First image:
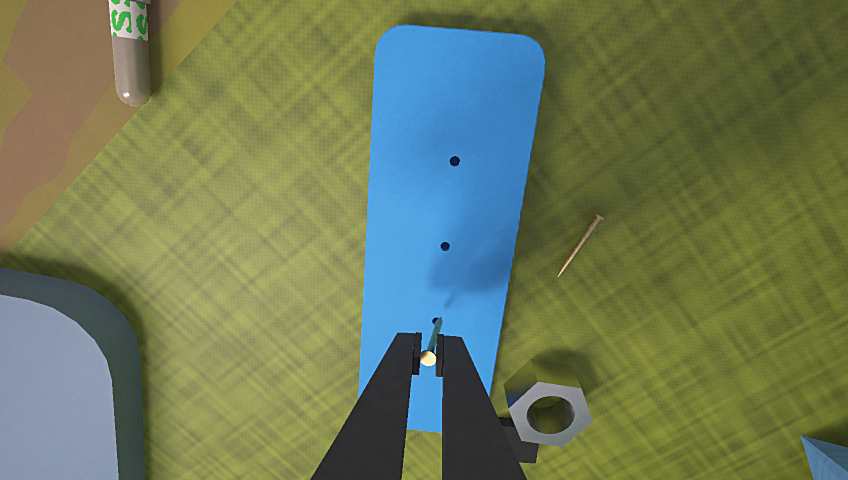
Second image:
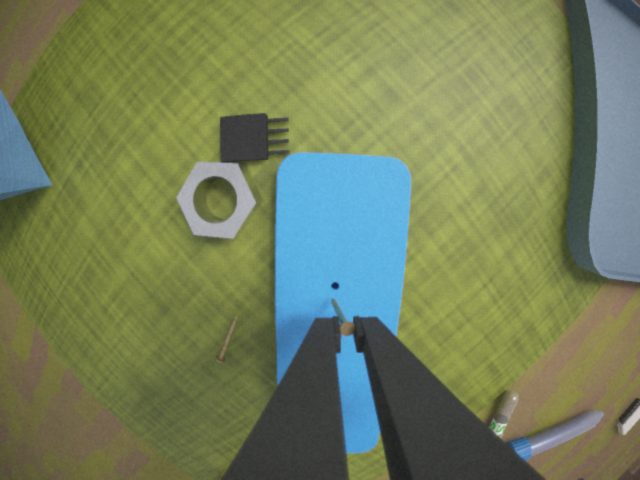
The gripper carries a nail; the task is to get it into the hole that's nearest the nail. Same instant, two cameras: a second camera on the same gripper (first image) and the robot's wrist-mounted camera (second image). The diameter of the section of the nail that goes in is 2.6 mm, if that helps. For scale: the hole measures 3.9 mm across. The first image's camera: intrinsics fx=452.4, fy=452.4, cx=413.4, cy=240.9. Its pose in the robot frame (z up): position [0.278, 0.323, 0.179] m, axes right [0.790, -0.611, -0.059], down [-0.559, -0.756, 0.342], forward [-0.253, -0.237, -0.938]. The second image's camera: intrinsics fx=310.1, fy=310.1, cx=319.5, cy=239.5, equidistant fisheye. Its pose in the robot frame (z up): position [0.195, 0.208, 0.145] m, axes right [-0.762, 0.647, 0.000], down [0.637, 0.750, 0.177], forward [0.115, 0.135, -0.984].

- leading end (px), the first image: (440, 317)
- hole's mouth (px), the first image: (436, 321)
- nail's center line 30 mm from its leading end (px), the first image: (428, 358)
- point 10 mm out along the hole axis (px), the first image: (436, 334)
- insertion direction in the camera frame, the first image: [0.06, -0.34, 0.94]
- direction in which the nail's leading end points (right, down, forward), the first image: [0.20, -0.32, 0.93]
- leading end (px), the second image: (332, 298)
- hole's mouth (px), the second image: (335, 286)
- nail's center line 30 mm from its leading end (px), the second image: (347, 328)
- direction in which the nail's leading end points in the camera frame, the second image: [-0.15, -0.19, 0.97]
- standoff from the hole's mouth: 3.9 mm
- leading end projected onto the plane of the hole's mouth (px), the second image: (331, 295)
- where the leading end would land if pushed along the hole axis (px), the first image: (440, 312)
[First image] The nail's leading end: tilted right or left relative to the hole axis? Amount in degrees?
right, 8°
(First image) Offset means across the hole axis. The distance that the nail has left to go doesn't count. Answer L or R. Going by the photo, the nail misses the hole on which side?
R
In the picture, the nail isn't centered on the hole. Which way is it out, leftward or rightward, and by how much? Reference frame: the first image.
Rightward, 1.7 mm
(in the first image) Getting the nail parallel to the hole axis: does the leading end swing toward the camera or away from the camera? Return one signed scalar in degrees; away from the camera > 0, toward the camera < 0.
-1
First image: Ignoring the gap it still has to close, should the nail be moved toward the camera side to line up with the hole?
No
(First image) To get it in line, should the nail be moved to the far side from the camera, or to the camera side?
To the far side from the camera, 4.3 mm.
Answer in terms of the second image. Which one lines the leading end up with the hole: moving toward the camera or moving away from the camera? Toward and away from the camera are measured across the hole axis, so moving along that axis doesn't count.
toward
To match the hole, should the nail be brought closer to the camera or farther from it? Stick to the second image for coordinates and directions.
Closer
